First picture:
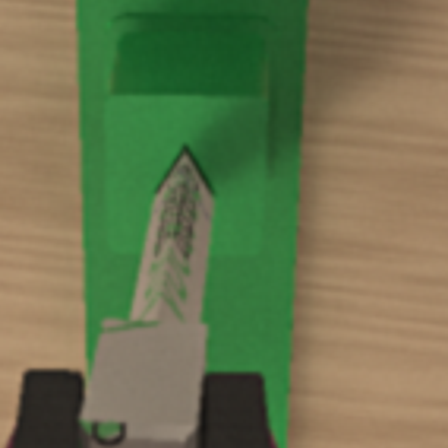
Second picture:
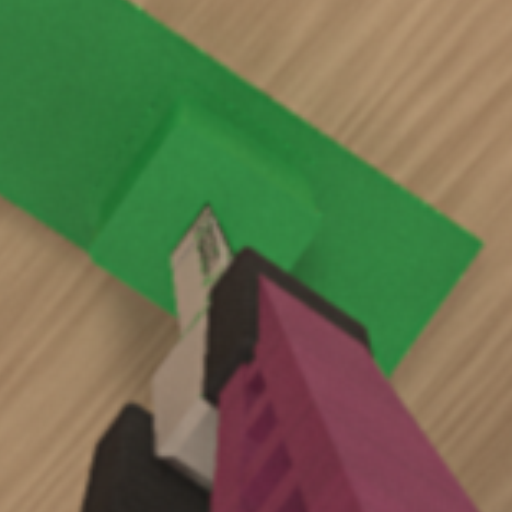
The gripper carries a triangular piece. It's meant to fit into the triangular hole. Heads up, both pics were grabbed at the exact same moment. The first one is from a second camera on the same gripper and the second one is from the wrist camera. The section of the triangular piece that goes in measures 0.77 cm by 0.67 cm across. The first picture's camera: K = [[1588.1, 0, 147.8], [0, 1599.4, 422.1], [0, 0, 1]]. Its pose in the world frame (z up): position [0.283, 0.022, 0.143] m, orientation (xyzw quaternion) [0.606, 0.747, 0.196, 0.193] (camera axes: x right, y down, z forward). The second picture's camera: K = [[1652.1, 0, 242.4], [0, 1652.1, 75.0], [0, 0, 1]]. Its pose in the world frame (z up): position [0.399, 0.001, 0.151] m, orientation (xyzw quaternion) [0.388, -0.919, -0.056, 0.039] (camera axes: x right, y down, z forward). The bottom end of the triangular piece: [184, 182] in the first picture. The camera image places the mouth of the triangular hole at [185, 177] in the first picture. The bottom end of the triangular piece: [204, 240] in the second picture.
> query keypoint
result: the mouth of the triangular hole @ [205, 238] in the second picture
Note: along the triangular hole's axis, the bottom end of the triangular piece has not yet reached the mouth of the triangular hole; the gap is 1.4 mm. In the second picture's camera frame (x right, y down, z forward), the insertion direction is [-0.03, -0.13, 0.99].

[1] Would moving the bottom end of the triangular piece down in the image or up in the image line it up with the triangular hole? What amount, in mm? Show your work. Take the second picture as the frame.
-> Tip at [204, 240], triangular hole at [205, 238]
Gap along the axis ≈ 1.4 mm
Pushed straight in, it lands at [204, 237]
Its miss has a component of 0.6 px up in the image
Scale that way ≈ 7.96 px/mm
Offset = 0.6 / 7.96 = 0.1 mm
So: 0.1 mm down

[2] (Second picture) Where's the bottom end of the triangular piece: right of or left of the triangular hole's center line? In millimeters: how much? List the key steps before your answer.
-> Tip at [204, 240], triangular hole at [205, 238]
Gap along the axis ≈ 1.4 mm
Pushed straight in, it lands at [204, 237]
Its miss has a component of 0.8 px left
Scale that way ≈ 8.14 px/mm
Offset = 0.8 / 8.14 = 0.1 mm
So: 0.1 mm left
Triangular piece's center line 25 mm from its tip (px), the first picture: [171, 263]
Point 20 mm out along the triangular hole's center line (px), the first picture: [180, 244]
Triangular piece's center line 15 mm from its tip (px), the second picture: [210, 270]
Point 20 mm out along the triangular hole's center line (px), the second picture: [206, 279]
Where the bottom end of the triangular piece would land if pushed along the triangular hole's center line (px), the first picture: [185, 178]

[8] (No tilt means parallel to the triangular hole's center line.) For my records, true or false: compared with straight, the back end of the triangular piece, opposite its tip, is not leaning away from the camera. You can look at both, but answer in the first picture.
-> True

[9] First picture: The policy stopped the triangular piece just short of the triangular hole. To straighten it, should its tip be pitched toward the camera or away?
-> Its tip should be pitched toward the camera.
